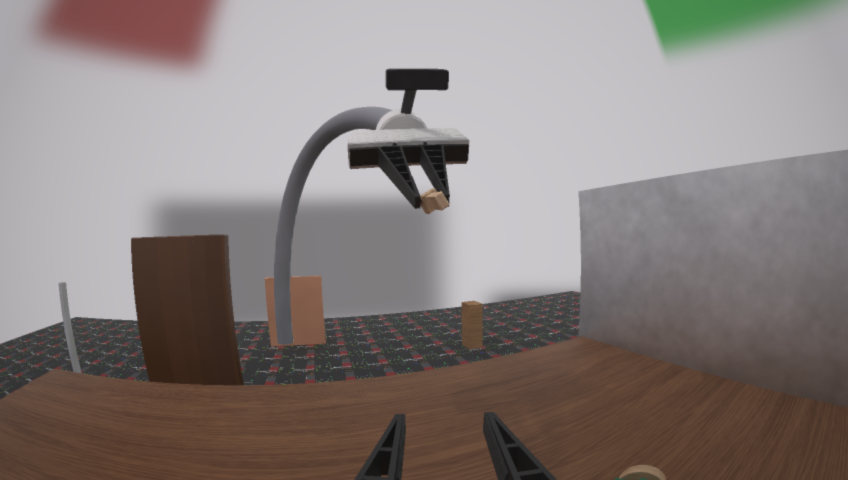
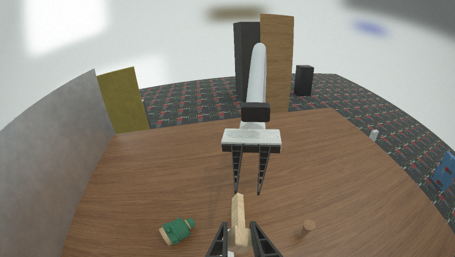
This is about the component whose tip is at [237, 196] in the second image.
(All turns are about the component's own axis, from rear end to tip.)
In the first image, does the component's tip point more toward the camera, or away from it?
Toward
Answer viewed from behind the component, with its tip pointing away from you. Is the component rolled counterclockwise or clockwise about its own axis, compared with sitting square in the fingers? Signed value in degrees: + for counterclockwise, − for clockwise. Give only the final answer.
-28.7
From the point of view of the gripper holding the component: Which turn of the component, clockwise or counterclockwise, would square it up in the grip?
Counterclockwise
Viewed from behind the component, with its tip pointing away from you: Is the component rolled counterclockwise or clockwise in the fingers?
Clockwise
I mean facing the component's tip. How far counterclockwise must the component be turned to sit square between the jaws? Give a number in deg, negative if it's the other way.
-28.7
